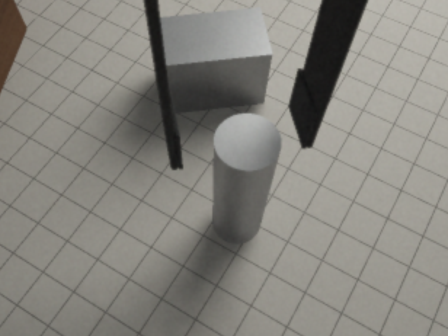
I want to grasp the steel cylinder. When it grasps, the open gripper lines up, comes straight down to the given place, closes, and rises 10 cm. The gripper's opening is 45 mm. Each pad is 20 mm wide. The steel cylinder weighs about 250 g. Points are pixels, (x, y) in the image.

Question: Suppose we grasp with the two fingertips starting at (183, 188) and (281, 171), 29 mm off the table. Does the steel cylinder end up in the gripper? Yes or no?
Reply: Yes
